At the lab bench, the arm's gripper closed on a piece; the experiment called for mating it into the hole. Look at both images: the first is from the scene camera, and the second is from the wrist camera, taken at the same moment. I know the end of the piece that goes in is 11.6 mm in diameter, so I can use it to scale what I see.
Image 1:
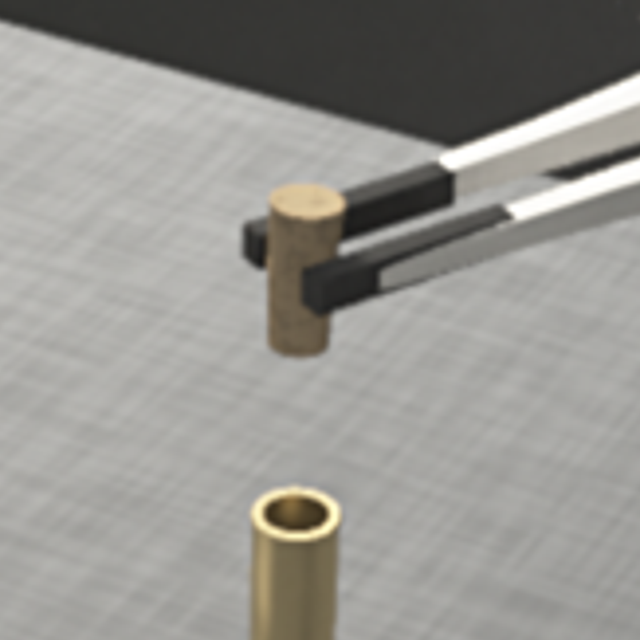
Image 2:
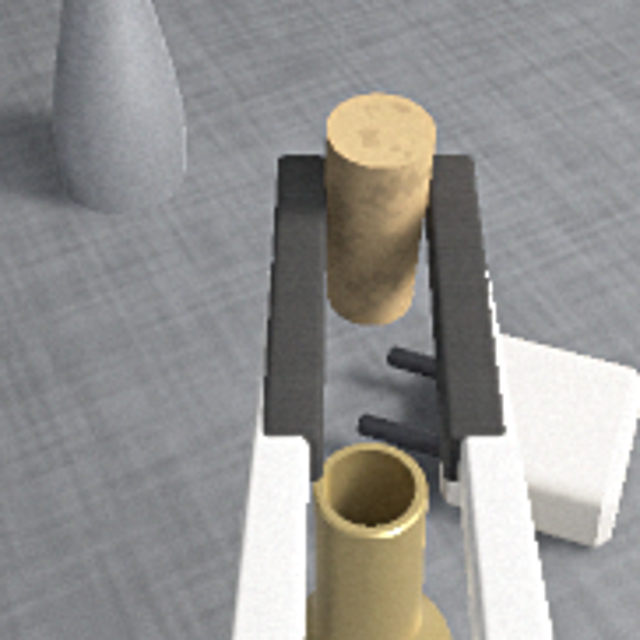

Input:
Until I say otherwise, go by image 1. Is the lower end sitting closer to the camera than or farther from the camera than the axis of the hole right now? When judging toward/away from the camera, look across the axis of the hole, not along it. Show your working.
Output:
Image 1: lower end at (298, 343), hole at (296, 513)
Image 2: lower end at (369, 292), hole at (370, 487)
Let g be the gap along the axis, d the offset away from image 1's camera, and s the offset to the right in image 1
s ≈ -0.6 mm
In image 1 it looks 28.5 mm out along the axis: 0.82 g + 0.57 d = 28.5
In image 2 it looks 22.5 mm out along the axis: 0.61 g - 0.44 d - 0.66 s = 22.5
Solving: g = 35.5 mm, d = -1.0 mm
So: Closer
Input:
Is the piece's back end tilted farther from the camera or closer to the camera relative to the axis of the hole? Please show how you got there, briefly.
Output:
If it were straight, the piece would be seen about 58° from end-on
It's seen about 62° from end-on
Its back end leans 62 - 58 = 4° farther from the camera, so its lower end points closer to the camera
So: Farther
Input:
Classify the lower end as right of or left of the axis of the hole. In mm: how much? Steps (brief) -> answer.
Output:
Lower end at (298, 343), hole at (296, 513)
Gap along the axis ≈ 35.5 mm
Pushed straight in, it lands at (292, 516)
Its miss has a component of 3.6 px left
Scale that way ≈ 5.78 px/mm
Offset = 3.6 / 5.78 = 0.6 mm
So: 0.6 mm left
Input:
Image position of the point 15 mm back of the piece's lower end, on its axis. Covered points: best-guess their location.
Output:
(302, 264)
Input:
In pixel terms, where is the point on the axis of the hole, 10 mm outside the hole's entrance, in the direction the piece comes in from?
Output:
(297, 465)
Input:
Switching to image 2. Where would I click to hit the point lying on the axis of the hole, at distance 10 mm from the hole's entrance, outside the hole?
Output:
(371, 437)
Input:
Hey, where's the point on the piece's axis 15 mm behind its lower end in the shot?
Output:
(375, 205)
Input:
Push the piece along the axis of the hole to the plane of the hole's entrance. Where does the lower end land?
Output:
(366, 480)
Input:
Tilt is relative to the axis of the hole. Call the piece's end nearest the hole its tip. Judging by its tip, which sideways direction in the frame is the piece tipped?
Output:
Left
